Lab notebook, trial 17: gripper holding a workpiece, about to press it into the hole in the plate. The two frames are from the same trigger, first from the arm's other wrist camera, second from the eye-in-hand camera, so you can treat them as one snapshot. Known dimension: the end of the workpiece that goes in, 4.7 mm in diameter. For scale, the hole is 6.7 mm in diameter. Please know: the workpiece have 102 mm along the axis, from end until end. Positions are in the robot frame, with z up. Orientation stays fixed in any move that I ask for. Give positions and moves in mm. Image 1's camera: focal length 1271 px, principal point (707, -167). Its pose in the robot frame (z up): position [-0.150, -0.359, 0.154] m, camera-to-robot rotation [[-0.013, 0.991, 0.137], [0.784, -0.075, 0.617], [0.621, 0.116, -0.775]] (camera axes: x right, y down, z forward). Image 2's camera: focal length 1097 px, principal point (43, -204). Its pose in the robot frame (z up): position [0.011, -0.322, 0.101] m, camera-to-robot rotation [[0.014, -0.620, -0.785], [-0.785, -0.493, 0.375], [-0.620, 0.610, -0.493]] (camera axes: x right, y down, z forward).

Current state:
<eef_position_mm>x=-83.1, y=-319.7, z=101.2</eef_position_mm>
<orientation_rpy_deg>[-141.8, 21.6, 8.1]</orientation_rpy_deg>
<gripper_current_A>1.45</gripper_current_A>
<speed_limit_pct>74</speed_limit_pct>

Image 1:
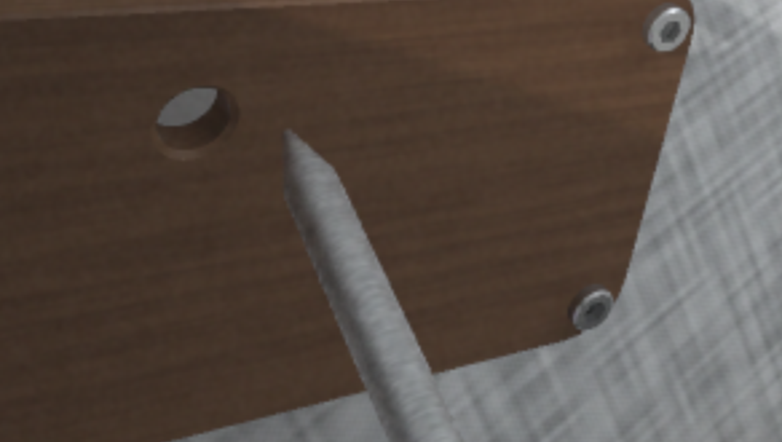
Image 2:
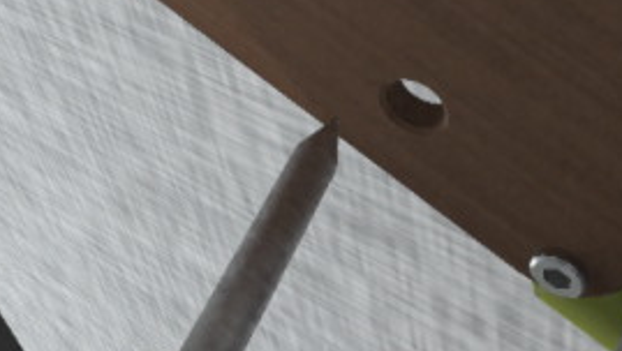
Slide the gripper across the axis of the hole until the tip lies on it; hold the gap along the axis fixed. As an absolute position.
x=-81.7, y=-325.9, z=100.7
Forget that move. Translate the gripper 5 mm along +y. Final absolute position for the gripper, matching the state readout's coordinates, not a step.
x=-83.1, y=-314.7, z=101.2
